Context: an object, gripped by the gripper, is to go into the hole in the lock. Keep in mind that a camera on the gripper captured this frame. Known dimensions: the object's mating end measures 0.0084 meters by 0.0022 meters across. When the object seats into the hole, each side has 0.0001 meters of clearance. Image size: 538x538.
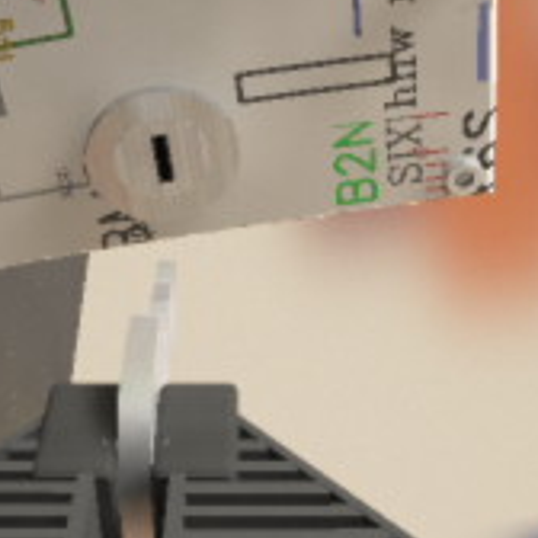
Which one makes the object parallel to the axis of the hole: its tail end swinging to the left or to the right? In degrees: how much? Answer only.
6 degrees right
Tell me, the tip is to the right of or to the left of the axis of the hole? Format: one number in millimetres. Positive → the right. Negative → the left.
-0.7
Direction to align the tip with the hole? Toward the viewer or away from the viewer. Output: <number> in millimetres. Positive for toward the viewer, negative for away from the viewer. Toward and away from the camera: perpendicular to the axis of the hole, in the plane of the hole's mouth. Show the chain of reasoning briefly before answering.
Tip at (168, 268), hole at (162, 158)
Gap along the axis ≈ 17.6 mm
Pushed straight in, it lands at (161, 195)
Its miss has a component of 36.4 px away from the viewer
Scale that way ≈ 5.54 px/mm
Offset = 36.4 / 5.54 = 6.6 mm
Answer: 6.6
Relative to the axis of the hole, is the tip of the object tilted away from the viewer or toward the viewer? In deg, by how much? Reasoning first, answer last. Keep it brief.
If it were straight, the object would be seen about 39° from end-on
It's seen about 29° from end-on
Its tail end leans 39 - 29 = 10° toward the viewer, so its tip points away from the viewer
Answer: 10 degrees away
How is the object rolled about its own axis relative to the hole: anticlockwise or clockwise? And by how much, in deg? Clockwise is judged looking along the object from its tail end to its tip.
7 degrees clockwise
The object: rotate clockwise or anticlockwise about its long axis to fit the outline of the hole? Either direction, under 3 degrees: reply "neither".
anticlockwise
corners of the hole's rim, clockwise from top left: (149, 136), (166, 133), (175, 181), (159, 183)
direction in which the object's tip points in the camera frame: [0.00, -0.60, 0.80]
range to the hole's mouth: 17.0 cm
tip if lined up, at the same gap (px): (169, 230)
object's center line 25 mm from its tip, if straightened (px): (180, 396)
